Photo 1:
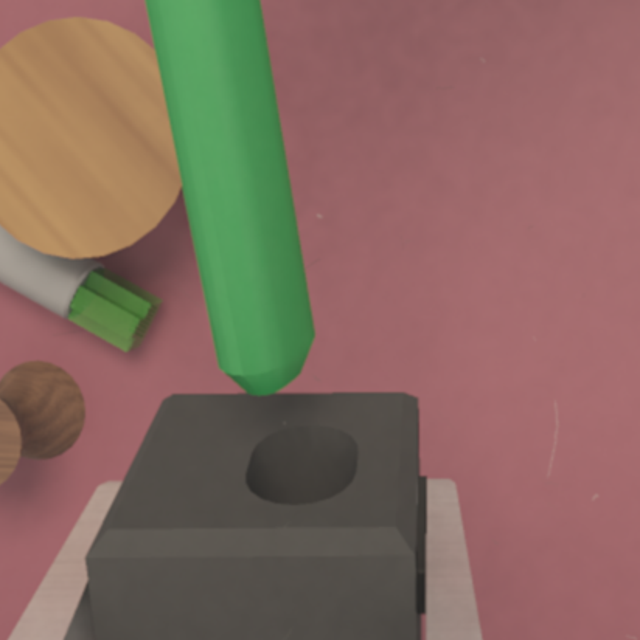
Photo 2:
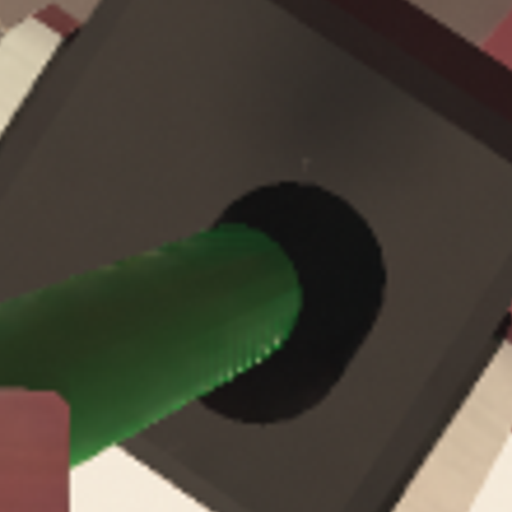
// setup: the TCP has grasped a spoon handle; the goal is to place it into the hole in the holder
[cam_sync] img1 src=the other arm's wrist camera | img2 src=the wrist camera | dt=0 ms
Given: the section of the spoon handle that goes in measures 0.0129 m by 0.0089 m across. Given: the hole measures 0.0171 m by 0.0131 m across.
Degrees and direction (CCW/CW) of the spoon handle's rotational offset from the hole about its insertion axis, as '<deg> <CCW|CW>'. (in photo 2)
29 CW
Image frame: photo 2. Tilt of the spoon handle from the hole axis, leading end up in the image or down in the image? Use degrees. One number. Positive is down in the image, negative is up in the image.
3
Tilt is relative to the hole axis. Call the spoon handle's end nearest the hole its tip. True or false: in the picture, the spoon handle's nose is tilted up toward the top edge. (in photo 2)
False
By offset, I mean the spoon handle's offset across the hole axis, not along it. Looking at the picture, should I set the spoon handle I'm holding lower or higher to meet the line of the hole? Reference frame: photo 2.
lower
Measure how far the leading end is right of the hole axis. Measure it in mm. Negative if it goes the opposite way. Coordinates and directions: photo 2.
-2.5
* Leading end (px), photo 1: (272, 378)
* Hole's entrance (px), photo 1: (303, 462)
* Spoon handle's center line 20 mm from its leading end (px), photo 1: (243, 219)
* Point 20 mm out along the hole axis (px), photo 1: (294, 311)
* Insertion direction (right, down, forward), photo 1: [0.01, 0.95, 0.31]
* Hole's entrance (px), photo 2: (274, 302)
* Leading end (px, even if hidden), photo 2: (217, 303)
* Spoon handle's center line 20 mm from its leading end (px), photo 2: (144, 337)
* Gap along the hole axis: 11.3 mm
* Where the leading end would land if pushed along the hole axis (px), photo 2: (239, 277)
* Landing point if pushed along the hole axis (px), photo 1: (278, 462)
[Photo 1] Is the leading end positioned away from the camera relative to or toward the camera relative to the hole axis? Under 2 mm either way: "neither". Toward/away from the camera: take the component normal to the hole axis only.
neither
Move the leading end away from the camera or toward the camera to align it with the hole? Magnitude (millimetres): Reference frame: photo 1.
0.5 mm toward
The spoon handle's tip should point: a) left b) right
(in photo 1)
a
